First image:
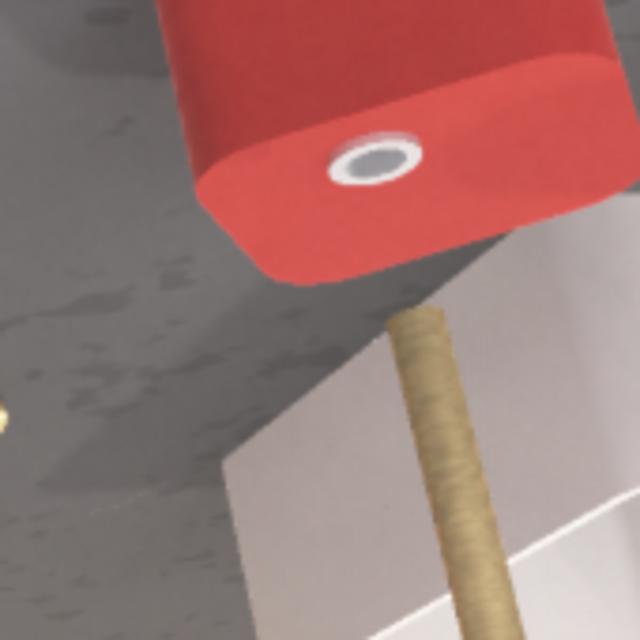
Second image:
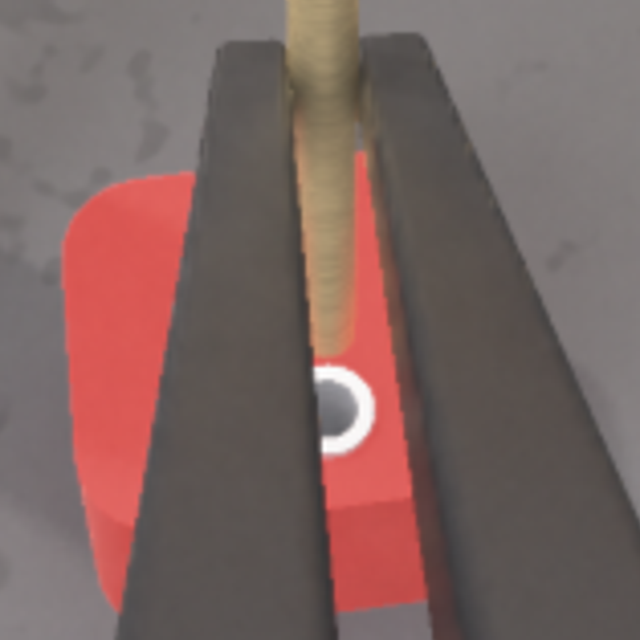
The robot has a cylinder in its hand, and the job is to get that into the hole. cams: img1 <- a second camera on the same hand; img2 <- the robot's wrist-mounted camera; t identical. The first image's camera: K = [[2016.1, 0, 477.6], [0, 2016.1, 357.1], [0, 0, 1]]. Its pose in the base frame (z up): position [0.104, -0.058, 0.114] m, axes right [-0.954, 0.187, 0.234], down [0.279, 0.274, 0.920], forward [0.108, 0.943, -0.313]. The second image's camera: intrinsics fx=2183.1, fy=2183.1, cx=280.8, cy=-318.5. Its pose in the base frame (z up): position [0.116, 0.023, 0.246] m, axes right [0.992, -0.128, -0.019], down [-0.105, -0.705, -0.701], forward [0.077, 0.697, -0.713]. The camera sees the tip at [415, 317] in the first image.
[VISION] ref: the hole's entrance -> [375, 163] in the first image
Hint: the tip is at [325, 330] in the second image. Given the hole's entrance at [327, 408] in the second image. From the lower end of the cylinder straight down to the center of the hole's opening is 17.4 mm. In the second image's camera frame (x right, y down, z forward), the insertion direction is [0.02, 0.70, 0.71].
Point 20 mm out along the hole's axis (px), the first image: [419, 342]
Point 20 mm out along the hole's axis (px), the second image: [326, 315]
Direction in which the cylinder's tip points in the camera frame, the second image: [0.02, 0.70, 0.71]
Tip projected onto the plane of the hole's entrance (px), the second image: [326, 410]
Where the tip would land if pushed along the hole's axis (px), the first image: [376, 162]
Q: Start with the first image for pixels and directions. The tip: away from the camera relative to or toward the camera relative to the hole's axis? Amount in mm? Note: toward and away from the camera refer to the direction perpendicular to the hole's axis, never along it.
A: Toward, 0.2 mm
